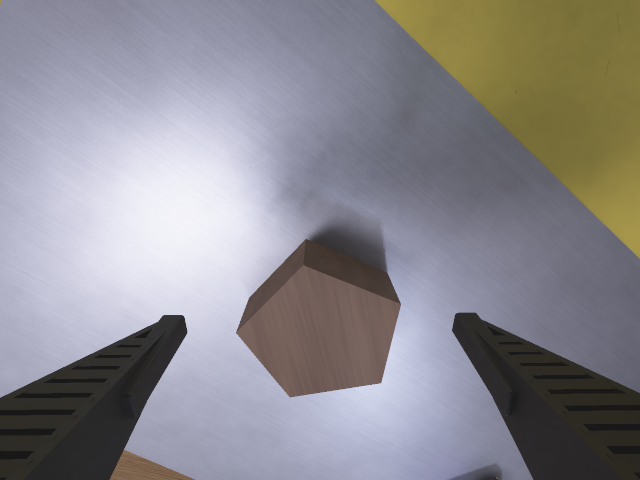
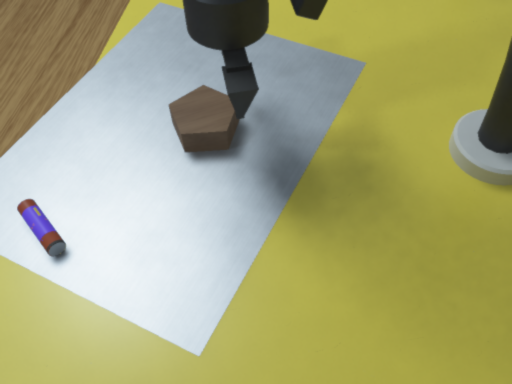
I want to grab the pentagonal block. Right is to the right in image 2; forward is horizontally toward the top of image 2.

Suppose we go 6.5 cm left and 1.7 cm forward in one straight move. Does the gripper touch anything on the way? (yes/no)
no
